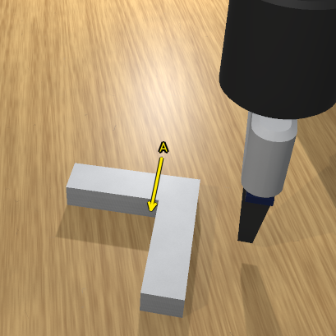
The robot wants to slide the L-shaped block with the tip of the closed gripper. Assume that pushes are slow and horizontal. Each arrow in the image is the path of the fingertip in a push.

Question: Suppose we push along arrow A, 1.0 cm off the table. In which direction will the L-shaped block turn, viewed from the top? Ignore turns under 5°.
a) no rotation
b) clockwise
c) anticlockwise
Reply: a
